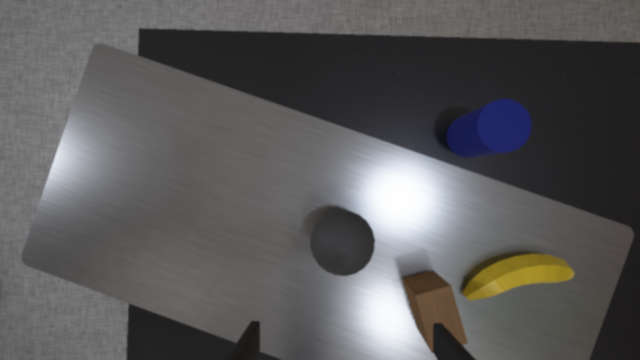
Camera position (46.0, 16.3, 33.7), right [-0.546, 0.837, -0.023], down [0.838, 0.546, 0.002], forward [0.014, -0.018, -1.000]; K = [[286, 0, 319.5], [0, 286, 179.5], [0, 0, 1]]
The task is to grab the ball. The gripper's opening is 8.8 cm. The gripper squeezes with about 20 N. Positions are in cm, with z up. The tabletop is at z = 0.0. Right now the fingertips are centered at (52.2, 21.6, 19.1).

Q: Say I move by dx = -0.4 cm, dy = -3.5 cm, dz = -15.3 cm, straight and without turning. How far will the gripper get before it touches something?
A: About 13.2 cm
